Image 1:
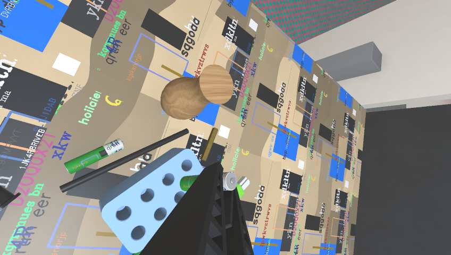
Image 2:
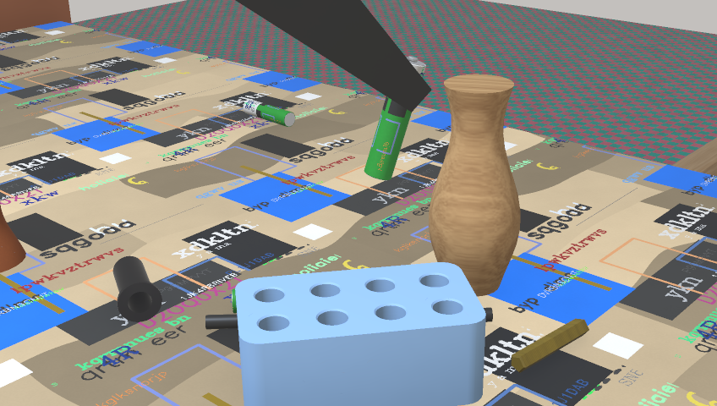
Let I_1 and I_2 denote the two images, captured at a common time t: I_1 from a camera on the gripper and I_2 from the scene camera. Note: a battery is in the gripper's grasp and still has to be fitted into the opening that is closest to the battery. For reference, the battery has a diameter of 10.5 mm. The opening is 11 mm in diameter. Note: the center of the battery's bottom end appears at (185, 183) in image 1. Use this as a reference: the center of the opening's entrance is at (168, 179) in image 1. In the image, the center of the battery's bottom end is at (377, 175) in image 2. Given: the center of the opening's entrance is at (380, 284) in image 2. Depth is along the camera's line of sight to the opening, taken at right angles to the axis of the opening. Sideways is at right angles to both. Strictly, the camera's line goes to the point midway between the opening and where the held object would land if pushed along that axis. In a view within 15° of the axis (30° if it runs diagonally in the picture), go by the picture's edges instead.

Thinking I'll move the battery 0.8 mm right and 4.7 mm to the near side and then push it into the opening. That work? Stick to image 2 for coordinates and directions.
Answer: Not yet. Swing the battery's back end 17° left and 4° to the near side, pivoting on its tip. Then make that move, and push it straight in.
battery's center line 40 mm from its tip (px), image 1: (226, 181)
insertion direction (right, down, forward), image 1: [-0.57, 0.06, 0.82]
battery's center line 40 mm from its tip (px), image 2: (408, 71)
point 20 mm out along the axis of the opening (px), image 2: (380, 236)
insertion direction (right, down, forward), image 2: [0.02, 0.92, 0.39]
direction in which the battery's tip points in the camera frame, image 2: [-0.27, 0.91, 0.32]
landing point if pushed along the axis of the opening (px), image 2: (378, 278)
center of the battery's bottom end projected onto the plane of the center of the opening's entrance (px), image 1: (166, 175)
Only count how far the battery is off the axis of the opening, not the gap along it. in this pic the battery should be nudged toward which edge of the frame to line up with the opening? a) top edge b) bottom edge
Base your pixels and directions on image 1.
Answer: b
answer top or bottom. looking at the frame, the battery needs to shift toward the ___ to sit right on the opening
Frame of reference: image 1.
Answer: bottom
